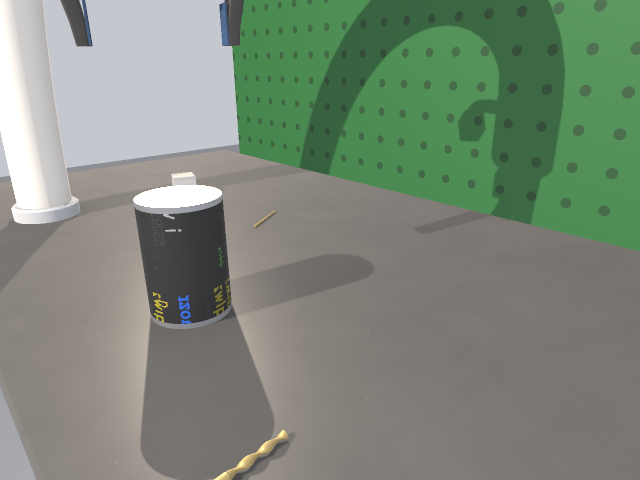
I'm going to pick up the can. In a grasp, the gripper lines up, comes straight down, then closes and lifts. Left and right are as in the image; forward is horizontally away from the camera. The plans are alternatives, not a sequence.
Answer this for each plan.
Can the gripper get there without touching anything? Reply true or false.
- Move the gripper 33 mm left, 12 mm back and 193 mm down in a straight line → false
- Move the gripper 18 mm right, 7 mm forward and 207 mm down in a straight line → false
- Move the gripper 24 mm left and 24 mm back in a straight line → true
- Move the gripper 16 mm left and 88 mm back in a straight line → true
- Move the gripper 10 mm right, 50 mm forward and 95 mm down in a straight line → true
